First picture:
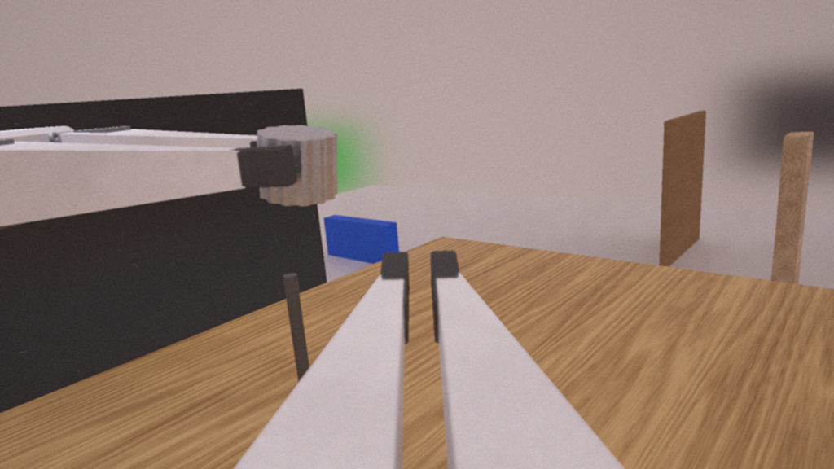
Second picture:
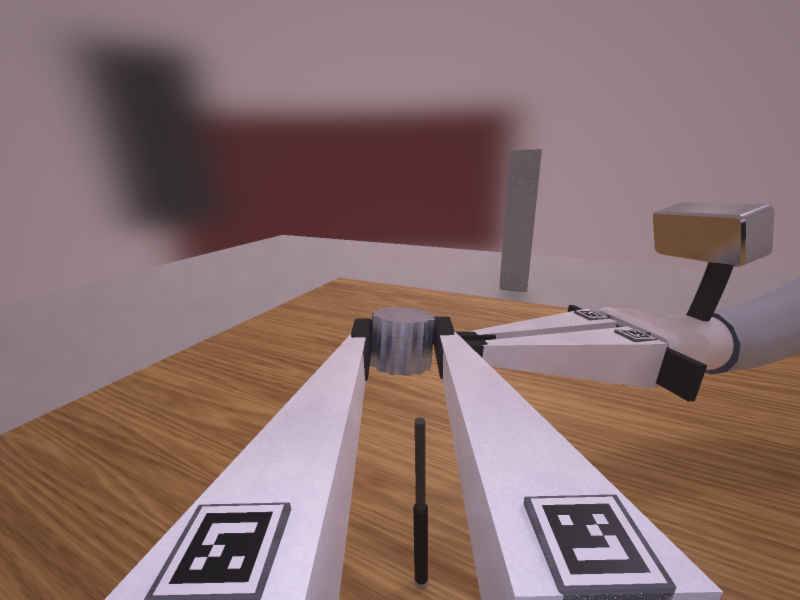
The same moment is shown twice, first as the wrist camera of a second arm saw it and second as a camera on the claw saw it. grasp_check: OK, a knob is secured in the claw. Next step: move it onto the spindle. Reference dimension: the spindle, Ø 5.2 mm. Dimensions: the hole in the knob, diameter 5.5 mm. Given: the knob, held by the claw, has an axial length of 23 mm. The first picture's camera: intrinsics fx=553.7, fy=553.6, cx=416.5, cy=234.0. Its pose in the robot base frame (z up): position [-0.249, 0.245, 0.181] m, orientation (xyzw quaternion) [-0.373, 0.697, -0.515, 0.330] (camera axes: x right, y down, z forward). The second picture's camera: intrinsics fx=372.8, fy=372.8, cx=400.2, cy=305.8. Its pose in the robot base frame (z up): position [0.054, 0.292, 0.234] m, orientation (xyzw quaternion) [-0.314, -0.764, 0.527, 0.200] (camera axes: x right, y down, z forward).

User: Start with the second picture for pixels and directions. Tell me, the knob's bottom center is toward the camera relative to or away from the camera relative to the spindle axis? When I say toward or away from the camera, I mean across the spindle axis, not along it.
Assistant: away
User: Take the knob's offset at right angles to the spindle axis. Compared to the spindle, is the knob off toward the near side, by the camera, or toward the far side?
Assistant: Toward the far side, 4.0 mm.
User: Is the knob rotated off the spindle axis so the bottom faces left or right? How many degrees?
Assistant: 5° left
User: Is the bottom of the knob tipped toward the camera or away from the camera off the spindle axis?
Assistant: toward
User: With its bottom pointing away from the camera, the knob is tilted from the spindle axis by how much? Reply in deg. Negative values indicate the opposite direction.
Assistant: -9
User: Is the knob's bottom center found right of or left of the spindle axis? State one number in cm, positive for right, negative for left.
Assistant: -0.85
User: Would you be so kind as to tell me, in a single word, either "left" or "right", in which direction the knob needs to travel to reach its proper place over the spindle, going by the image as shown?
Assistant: right
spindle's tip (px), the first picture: [289, 275]
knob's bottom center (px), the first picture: [299, 194]
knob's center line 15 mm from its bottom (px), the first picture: [298, 155]
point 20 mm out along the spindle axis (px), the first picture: [282, 224]
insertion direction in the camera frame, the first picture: [0.08, 0.97, 0.25]
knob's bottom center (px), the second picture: [400, 363]
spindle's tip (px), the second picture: [419, 420]
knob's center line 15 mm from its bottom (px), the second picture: [402, 332]
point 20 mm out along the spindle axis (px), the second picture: [419, 385]
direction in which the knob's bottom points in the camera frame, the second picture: [-0.06, 0.97, 0.22]
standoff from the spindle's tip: 2.94 cm
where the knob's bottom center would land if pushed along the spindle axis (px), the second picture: [402, 415]
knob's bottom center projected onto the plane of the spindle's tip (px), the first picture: [309, 268]
